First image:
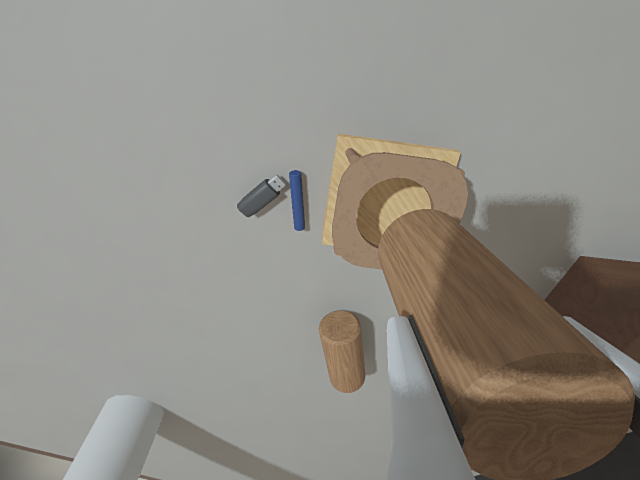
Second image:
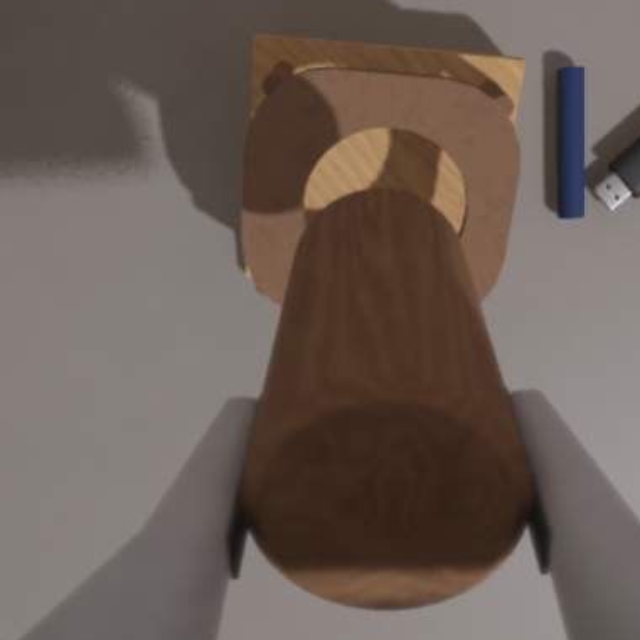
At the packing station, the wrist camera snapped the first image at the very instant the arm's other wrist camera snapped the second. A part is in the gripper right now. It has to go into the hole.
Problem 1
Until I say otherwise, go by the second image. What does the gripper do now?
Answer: It's lined up and straight, so push it straight in.
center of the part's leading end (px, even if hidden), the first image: (419, 247)
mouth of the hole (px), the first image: (394, 216)
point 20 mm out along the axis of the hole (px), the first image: (405, 232)
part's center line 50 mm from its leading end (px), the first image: (480, 339)
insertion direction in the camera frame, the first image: [0.00, -0.41, 0.91]
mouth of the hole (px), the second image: (384, 211)
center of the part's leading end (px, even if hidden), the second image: (379, 268)
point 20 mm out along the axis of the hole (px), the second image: (386, 240)
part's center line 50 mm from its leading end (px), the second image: (383, 404)
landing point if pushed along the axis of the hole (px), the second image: (377, 211)
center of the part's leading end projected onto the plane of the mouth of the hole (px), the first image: (398, 215)
